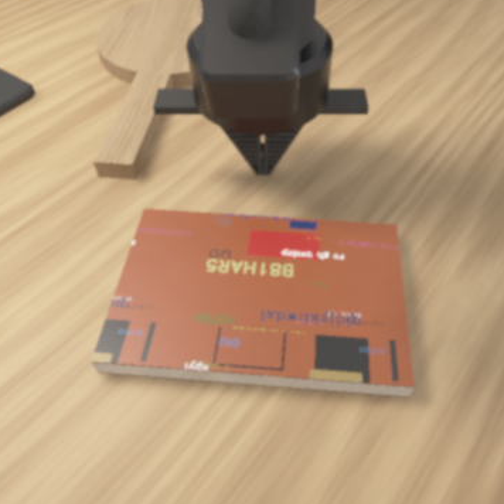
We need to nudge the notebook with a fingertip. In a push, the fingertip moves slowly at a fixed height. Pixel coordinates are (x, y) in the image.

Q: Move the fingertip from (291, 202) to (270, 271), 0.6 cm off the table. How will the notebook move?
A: It slides along with almost no turn.
